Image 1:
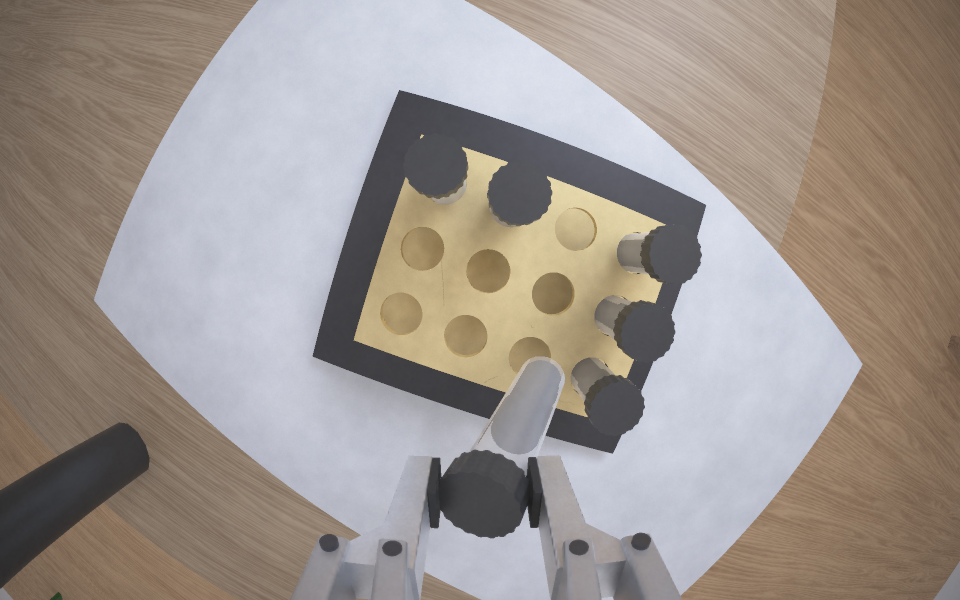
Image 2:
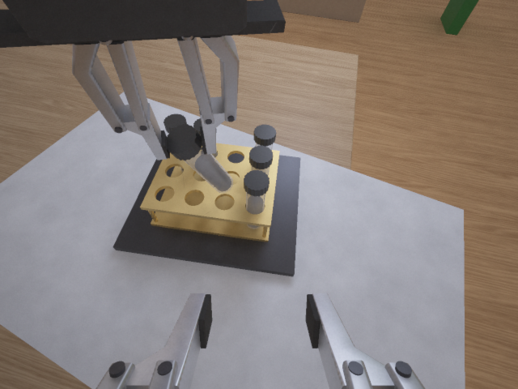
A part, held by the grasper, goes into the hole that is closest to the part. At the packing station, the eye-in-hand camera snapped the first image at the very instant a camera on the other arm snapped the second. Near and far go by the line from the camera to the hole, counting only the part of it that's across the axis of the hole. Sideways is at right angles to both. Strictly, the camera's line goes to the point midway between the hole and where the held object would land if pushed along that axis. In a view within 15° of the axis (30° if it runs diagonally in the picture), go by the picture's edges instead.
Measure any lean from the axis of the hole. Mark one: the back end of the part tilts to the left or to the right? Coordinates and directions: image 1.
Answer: left
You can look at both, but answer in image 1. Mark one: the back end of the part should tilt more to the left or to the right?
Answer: right
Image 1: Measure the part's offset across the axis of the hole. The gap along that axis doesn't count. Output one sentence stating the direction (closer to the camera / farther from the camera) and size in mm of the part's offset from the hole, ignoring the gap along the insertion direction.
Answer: The part is 1.0 mm farther from the camera.
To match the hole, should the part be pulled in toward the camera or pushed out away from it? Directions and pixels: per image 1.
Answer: Pulled in
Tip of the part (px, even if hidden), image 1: [542, 376]
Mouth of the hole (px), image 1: [529, 357]
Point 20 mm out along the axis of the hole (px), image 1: [534, 368]
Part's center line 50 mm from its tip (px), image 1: [513, 435]
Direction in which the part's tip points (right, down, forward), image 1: [0.33, -0.27, 0.90]
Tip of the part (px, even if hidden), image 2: [224, 184]
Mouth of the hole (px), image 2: [224, 201]
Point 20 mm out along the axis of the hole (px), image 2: [223, 191]
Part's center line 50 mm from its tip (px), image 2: [203, 162]
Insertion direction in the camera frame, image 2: [-0.03, 0.58, 0.82]
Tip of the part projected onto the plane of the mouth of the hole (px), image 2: [226, 201]
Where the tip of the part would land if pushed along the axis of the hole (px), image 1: [533, 358]
